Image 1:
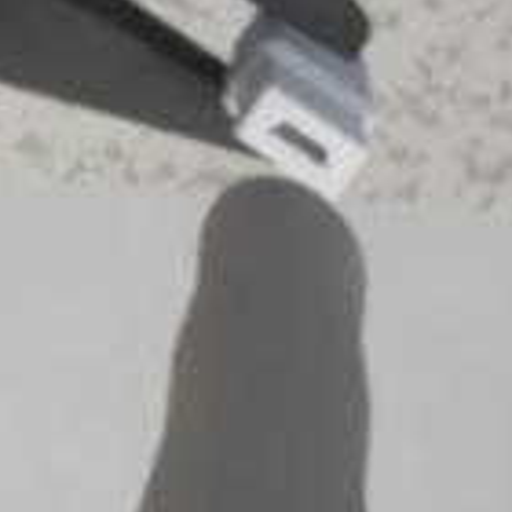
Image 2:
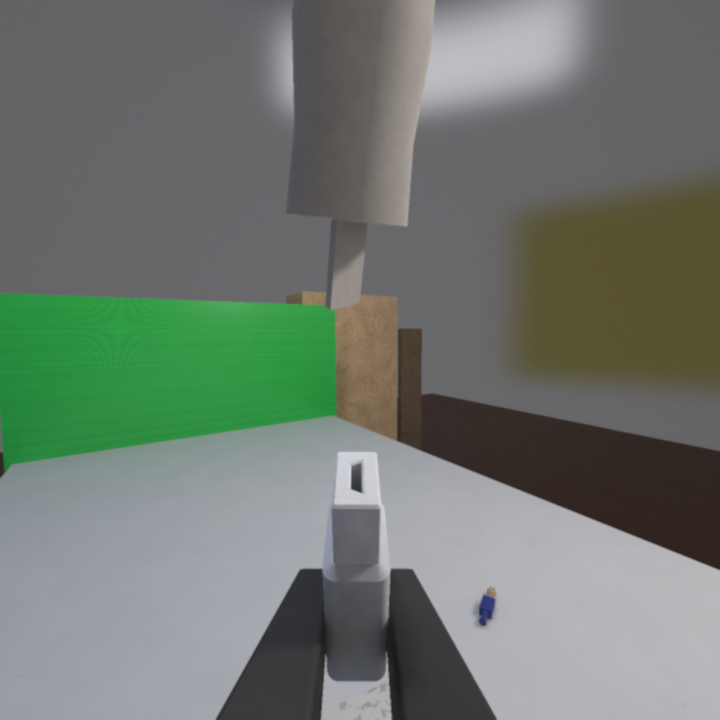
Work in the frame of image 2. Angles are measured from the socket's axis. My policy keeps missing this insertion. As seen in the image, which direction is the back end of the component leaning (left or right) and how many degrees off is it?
Right, 6 degrees

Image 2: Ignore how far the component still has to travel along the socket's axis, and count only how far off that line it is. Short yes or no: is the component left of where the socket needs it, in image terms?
Yes

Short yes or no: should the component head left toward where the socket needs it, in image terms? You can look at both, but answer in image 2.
No

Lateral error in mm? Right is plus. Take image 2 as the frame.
-1.7 mm

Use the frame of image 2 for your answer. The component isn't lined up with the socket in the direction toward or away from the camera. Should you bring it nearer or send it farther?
Farther

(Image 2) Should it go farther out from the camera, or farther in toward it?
Farther out from the camera, 2.6 mm.

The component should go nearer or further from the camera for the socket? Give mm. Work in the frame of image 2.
Further, 2.6 mm.
